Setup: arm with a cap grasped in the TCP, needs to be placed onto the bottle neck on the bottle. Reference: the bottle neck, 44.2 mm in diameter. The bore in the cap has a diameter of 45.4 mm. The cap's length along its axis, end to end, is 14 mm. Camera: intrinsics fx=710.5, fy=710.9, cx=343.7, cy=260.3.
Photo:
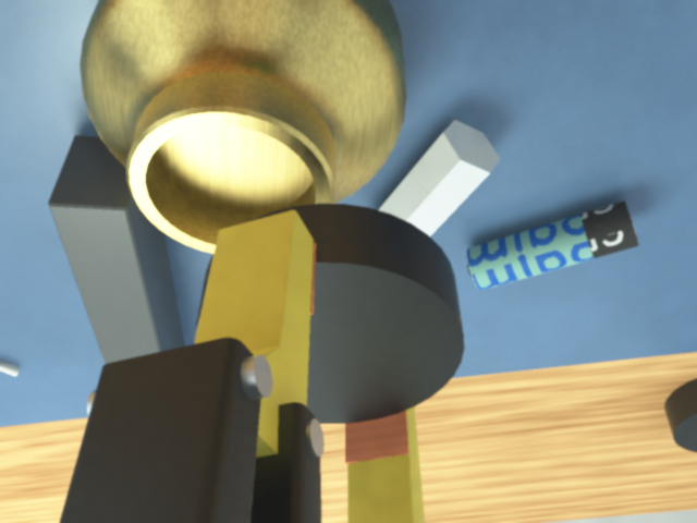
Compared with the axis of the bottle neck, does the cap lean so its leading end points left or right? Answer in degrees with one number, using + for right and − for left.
0
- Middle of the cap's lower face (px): (330, 295)
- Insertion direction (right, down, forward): [0.01, -0.76, 0.64]
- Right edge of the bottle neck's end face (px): (329, 202)
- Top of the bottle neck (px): (231, 192)
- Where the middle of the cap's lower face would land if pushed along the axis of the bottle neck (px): (333, 210)
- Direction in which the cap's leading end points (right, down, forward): [0.00, -0.73, 0.69]
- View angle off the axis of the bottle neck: 45 degrees
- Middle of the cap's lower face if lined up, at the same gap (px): (217, 277)
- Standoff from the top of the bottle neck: 23 mm
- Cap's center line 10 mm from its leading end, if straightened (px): (329, 337)
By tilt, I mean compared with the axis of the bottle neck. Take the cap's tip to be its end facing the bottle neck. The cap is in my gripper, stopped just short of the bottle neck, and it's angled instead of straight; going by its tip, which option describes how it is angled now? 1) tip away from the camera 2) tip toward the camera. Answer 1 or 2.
1
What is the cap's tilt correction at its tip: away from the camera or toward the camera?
The tip needs 3° toward the camera.
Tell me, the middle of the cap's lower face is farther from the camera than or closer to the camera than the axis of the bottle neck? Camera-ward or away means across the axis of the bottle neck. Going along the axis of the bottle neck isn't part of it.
Farther
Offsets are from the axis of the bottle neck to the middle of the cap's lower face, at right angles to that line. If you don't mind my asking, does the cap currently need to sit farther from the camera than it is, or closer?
closer
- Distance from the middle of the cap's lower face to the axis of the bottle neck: 22 mm
